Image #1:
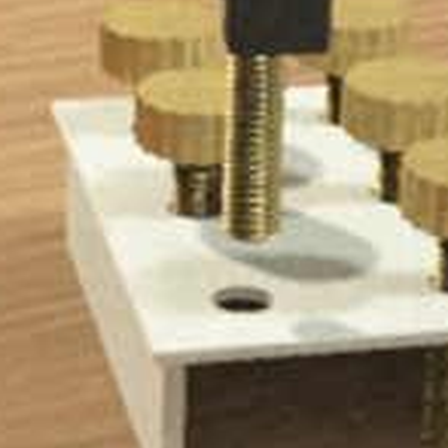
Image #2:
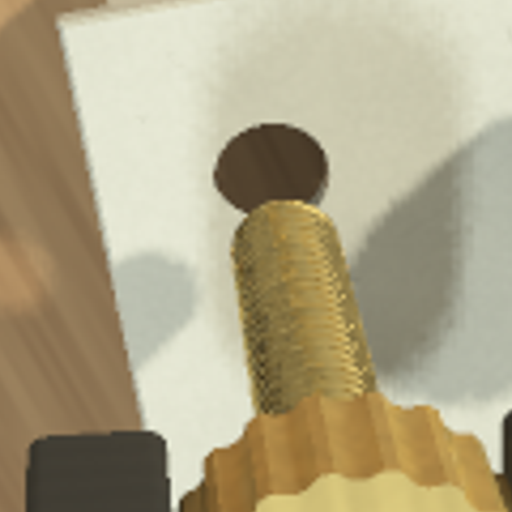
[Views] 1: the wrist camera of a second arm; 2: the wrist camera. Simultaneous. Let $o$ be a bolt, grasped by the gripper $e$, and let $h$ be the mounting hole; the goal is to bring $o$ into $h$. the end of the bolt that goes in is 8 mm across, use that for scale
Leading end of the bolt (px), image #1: (251, 232)
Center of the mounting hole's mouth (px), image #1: (242, 299)
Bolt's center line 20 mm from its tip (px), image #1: (256, 95)
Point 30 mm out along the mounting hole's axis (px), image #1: (249, 97)
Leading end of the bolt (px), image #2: (284, 247)
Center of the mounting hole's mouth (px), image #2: (271, 176)
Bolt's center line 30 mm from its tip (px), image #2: (331, 479)
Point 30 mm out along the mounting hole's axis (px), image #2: (312, 377)
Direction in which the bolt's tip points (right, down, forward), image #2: [-0.03, -0.38, 0.92]
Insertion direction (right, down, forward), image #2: [-0.03, -0.38, 0.92]
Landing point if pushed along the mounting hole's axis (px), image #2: (272, 187)
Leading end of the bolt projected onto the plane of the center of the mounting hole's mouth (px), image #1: (249, 299)
